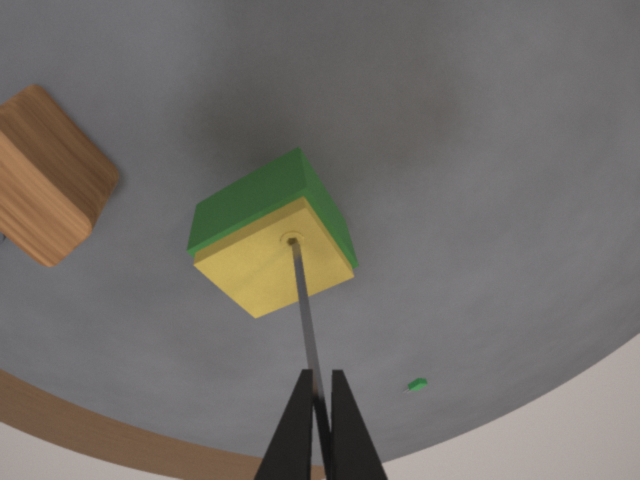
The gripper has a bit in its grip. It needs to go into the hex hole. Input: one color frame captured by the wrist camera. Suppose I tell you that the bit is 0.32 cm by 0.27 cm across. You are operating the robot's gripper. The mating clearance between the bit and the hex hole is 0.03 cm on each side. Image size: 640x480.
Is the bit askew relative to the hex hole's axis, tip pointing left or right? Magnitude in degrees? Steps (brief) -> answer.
Tip at (295,246)
50 mm back along its center line: (317,393)
If it were straight, that would be at (315,392)
The difference has a component of 2.8 px right
At about 4.3 px/mm, that's 2.8 / 4.3 = 0.7 mm
Its rear end leans asin(0.7 / 50) = 1° that way, so its tip points left
Answer: 1° left

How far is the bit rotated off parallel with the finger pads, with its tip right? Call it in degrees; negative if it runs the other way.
-9

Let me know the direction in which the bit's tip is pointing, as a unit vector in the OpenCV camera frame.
[-0.15, -0.68, 0.72]

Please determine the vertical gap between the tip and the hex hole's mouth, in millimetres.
1.4
